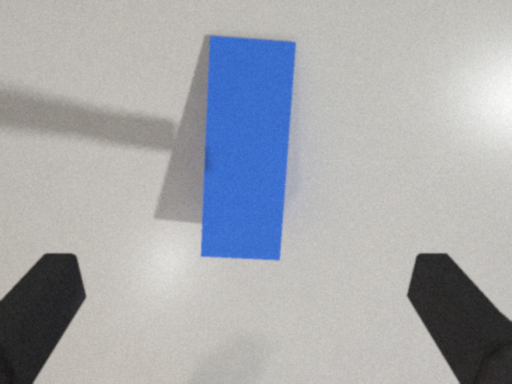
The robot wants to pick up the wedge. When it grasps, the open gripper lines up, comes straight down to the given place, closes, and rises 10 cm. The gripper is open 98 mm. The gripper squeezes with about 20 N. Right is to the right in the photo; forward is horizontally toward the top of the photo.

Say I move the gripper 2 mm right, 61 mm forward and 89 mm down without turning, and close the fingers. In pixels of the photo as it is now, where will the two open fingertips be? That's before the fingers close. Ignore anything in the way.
(144, 43) and (356, 46)

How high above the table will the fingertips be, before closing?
14 mm

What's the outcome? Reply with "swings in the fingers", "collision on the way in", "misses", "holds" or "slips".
misses

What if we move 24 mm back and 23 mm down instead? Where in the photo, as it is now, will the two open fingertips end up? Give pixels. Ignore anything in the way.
(121, 288) and (374, 287)

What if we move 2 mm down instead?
(83, 272) and (407, 272)

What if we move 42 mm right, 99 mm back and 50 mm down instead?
(237, 364) and (415, 362)

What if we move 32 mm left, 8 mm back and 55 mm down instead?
(67, 212) and (285, 213)

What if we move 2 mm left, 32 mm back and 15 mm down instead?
(111, 320) and (372, 319)

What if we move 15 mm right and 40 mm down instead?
(164, 212) and (405, 212)
